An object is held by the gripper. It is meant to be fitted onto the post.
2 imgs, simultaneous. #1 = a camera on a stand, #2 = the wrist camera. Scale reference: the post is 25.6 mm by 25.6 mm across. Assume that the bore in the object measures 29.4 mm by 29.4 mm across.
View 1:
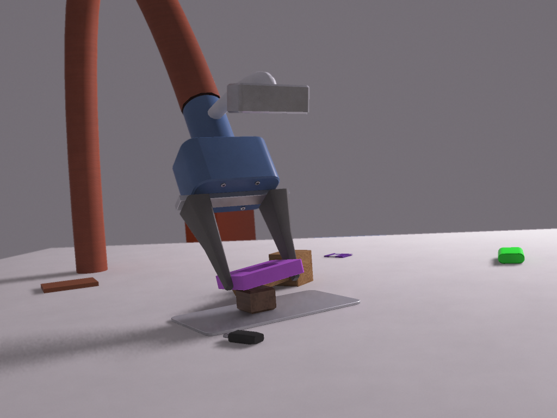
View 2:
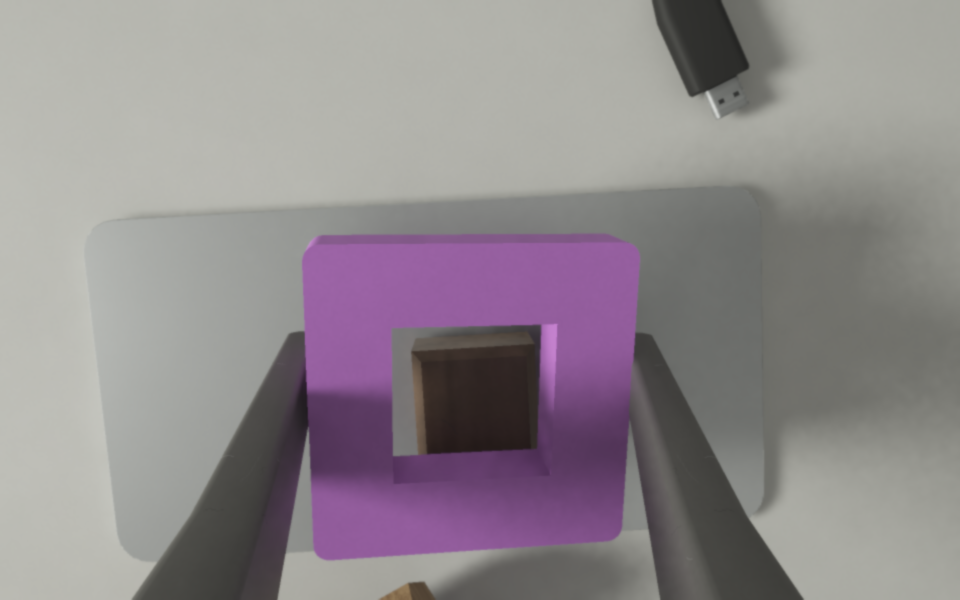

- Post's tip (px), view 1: (255,287)
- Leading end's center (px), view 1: (260,280)
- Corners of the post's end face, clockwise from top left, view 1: (238,288), (259,284), (271,287), (250,291)
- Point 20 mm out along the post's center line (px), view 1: (253,265)
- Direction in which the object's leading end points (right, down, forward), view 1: [0.22, 0.97, 0.02]
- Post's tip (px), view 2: (476,410)
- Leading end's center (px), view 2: (466,382)
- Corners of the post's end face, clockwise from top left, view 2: (420,362), (526,355), (531,457), (427,464)
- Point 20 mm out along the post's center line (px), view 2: (479,440)
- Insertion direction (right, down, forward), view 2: [-0.03, -0.11, 0.99]
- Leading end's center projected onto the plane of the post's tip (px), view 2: (465,375)
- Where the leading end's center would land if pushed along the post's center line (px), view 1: (261,288)
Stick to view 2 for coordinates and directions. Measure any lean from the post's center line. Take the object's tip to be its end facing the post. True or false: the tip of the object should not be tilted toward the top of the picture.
True
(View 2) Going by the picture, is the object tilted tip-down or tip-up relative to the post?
tip-up
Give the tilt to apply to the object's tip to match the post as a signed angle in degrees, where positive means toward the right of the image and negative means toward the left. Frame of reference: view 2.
+6.6°
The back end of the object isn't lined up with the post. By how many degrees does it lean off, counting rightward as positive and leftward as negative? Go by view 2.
+6.6°
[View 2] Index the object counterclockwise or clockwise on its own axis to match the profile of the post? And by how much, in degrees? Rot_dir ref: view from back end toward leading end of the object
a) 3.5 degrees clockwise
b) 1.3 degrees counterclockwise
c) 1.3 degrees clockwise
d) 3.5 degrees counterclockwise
d
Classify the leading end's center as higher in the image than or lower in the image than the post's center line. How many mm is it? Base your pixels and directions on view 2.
Higher, 7.3 mm
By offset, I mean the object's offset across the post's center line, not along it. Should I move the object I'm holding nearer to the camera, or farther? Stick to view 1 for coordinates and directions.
I should move it farther.
